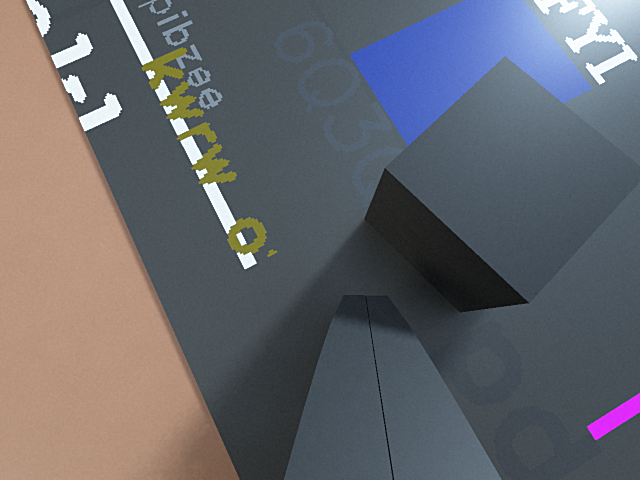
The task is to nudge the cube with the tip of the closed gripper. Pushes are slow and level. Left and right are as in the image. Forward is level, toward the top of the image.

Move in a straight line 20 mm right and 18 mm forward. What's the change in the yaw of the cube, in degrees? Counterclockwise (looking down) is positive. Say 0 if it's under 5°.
0
